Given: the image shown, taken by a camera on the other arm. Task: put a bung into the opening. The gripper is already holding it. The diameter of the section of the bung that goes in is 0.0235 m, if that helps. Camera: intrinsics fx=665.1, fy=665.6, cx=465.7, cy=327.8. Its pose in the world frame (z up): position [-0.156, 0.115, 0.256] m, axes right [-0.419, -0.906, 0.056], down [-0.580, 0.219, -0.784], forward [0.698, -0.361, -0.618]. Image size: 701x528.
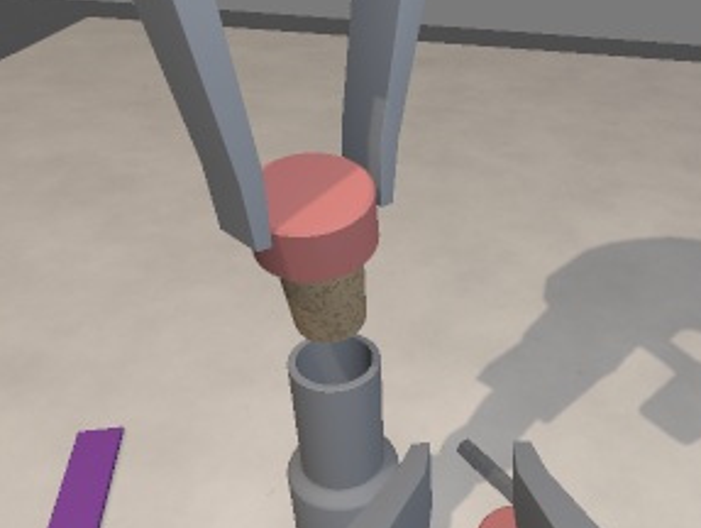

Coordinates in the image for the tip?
[330, 315]
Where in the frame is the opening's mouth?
[334, 358]
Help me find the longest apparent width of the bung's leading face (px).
73 px
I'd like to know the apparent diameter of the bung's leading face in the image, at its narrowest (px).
52 px
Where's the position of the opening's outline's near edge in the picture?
[336, 384]
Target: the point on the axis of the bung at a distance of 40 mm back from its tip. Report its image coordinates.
[310, 208]
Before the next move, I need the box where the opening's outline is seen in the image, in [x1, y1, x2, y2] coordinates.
[295, 335, 372, 384]
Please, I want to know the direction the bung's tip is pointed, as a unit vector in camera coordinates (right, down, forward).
[-0.03, 0.66, 0.75]
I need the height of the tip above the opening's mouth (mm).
16.8 mm
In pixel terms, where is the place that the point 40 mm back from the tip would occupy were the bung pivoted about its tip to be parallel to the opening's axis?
[319, 192]
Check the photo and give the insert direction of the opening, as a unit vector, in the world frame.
[0.00, 0.00, -1.00]
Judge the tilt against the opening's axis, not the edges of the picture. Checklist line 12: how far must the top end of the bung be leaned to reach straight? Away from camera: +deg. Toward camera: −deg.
10°
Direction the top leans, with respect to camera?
Toward the camera.
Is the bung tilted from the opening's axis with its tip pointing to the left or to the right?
Right
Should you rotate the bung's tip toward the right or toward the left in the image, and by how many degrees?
Toward the left, 4°
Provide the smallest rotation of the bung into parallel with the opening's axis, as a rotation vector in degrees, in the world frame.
[6, 9, 0]
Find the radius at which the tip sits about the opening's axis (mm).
0.0 mm
